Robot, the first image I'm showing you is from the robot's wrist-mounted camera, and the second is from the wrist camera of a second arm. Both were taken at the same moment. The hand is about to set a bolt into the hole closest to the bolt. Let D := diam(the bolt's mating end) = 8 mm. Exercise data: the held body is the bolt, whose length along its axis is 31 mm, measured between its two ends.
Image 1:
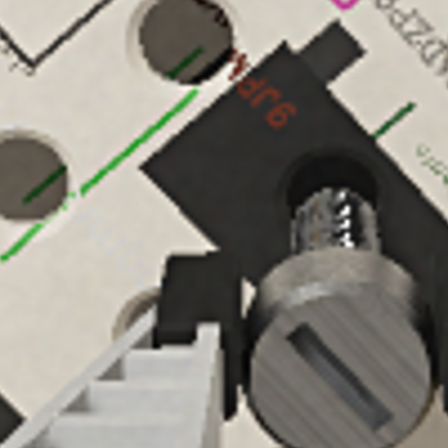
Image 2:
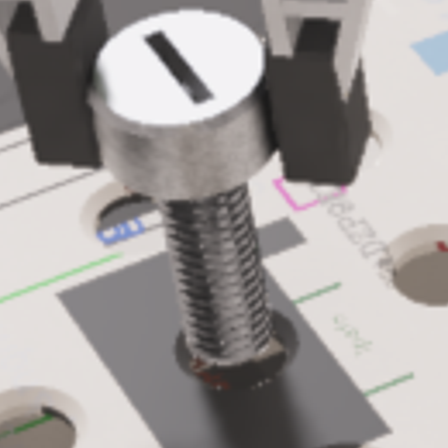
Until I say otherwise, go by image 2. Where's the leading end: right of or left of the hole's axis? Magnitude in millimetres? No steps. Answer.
0 mm
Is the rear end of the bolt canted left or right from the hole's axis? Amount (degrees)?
Left, 3 degrees
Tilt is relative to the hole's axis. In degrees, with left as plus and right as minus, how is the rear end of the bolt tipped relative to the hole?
+3°
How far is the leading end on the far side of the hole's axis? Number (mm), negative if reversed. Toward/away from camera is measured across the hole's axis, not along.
-1
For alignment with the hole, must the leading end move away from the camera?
Yes
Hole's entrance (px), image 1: (333, 202)
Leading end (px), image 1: (335, 227)
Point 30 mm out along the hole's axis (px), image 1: (352, 327)
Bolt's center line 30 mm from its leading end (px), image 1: (339, 373)
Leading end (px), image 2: (230, 335)
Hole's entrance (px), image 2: (236, 345)
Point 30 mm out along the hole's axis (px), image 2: (204, 80)
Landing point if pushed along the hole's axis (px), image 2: (233, 357)
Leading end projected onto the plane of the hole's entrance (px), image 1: (334, 217)
